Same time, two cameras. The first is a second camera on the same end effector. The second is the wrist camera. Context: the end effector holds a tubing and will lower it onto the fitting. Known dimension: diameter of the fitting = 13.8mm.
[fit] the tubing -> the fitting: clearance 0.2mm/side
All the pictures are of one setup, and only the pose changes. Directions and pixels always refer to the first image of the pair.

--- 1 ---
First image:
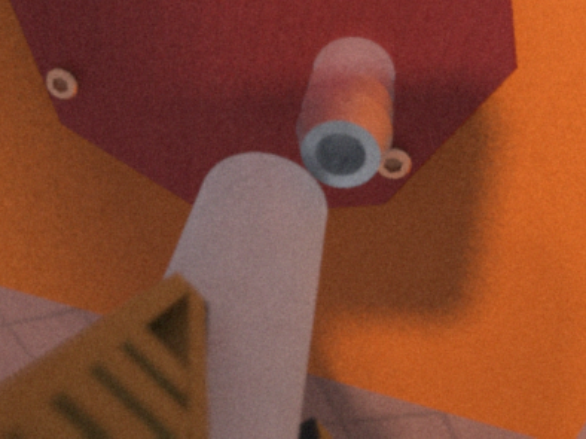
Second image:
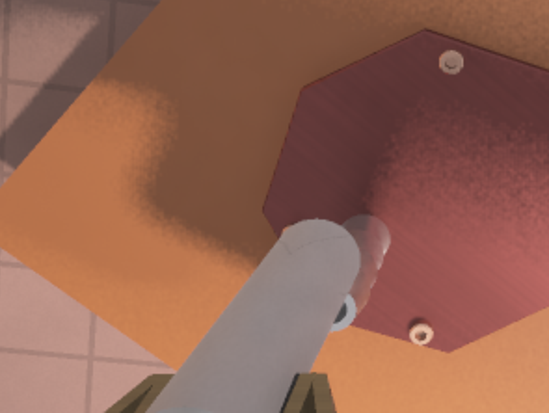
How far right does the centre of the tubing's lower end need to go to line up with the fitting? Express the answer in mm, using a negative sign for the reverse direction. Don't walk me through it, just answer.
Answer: +8.7
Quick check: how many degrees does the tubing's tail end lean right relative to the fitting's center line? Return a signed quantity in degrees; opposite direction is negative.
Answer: +1
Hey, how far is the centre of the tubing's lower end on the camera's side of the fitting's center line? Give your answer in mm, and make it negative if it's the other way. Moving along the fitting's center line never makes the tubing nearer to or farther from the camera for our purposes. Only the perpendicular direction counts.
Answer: -10.4
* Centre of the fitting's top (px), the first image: (340, 154)
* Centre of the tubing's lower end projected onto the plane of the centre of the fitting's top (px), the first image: (265, 197)

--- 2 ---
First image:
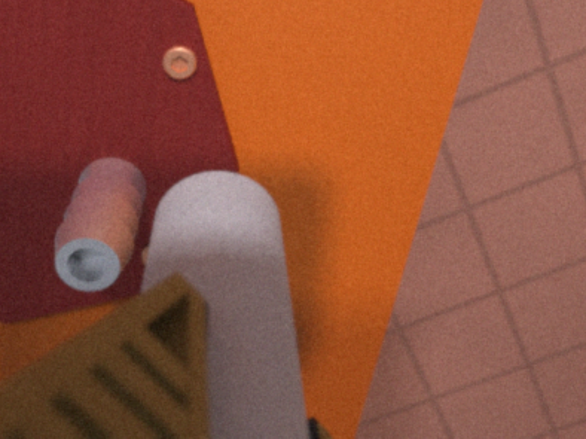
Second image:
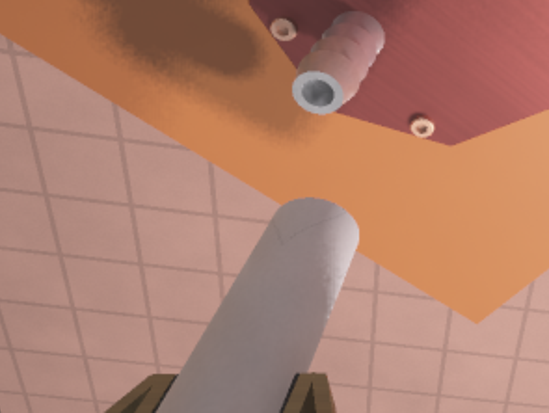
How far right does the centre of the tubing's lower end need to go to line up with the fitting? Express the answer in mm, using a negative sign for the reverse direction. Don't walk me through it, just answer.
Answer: -18.6
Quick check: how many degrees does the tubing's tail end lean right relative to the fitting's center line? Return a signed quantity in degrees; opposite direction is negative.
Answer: 0
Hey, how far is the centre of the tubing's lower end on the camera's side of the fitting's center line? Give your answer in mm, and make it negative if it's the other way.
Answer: +19.1
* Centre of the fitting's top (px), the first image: (87, 265)
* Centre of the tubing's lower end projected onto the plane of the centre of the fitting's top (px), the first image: (218, 187)
